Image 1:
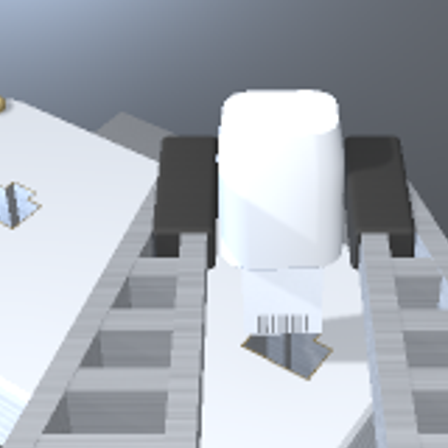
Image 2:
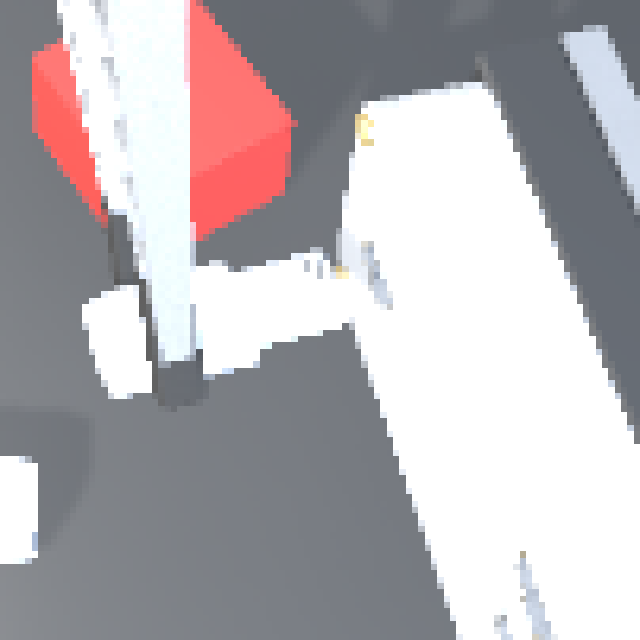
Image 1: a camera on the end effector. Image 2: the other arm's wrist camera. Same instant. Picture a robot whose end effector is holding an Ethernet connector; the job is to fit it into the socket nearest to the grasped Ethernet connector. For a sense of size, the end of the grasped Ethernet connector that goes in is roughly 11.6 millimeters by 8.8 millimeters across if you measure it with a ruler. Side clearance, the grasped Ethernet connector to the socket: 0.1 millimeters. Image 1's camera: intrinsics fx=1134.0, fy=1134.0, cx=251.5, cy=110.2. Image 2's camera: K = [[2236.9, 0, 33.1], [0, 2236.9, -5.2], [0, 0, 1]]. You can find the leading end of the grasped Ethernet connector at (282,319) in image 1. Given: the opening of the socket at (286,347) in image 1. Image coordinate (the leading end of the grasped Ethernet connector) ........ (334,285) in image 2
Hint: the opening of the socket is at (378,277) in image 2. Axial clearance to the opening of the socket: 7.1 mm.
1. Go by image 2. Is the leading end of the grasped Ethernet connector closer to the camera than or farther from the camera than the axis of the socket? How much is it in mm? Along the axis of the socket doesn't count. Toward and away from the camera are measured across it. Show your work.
Image 2: tip at (334,285), socket at (378,277)
Image 1: tip at (282,319), socket at (286,347)
Let g be the gap along the axis, d the offset away from image 2's camera, and s the offset downward in image 2
s ≈ -0.3 mm
In image 2 it looks 6.7 mm out along the axis: 0.97 g + 0.23 d = 6.7
In image 1 it looks -0.7 mm across the axis (right is positive): 0.86 d - 0.52 s = -0.7
Solving: g = 7.1 mm, d = -1.0 mm
Final answer: closer, 1.0 mm
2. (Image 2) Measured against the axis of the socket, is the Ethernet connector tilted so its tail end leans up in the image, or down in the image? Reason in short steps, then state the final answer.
Tip at (334,285)
30 mm back along its center line: (146,336)
If it were straight, that would be at (143,325)
The difference has a component of 11.7 px down in the image
At about 6.7 px/mm, that's 11.7 / 6.7 = 1.7 mm
Its tail end leans asin(1.7 / 30) = 3° that way, so its tip points up in the image
Final answer: down
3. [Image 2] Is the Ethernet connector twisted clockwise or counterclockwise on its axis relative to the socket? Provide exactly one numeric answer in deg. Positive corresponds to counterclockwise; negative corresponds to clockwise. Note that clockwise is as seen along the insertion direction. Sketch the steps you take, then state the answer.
Across its tip, its midline runs from (330,260) to (338,310)
Matched to the socket, that would run from (336,271) to (333,299)
So it's rolled about 34° counterclockwise
Final answer: +34
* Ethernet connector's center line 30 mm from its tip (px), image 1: (280,158)
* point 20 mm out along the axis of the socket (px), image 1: (288,254)
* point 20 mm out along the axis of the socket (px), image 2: (252,304)
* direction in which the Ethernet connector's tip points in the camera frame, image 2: [0.96, -0.25, 0.11]
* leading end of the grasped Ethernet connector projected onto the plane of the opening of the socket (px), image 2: (379,275)
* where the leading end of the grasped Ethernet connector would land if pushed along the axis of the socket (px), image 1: (282,351)
